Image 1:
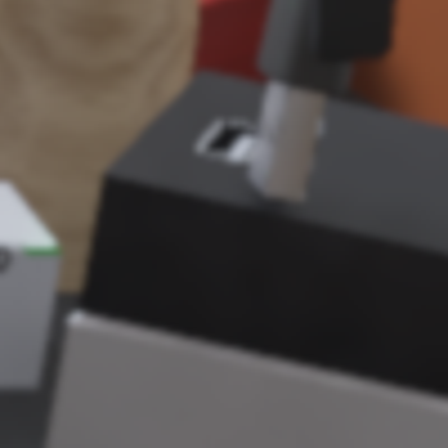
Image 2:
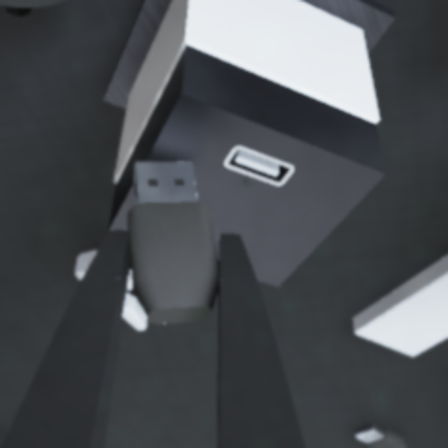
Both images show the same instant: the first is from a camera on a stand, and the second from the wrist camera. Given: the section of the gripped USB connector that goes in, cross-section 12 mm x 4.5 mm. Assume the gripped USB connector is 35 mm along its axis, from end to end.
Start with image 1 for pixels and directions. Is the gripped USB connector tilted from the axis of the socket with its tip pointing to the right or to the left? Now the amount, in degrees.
left, 2 degrees
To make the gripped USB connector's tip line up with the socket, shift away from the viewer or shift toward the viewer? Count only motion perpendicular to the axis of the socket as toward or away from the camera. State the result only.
away
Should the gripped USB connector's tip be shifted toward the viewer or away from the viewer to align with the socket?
away
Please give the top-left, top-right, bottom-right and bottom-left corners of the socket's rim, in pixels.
(225, 121), (267, 131), (244, 160), (200, 150)
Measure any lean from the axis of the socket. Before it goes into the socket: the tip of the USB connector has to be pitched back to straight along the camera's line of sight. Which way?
Away from the lens
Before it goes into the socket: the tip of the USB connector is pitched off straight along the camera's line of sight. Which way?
Toward the lens
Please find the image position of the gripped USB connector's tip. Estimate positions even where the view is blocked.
(274, 190)
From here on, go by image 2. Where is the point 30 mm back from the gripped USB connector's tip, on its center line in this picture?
(177, 293)
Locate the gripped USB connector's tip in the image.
(162, 168)
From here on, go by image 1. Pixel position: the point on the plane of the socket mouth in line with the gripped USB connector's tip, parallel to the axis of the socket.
(272, 201)
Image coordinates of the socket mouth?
(234, 140)
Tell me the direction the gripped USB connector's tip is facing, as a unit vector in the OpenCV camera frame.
[-0.23, 0.97, -0.01]
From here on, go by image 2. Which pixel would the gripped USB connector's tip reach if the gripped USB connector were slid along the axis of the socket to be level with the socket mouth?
(163, 164)
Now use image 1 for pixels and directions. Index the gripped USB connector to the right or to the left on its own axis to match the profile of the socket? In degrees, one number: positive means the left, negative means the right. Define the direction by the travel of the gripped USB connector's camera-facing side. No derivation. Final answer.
18
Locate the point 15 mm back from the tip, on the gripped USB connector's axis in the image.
(306, 55)
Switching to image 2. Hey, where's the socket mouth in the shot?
(259, 166)
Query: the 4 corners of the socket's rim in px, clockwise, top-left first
(237, 147), (292, 168), (279, 183), (226, 164)
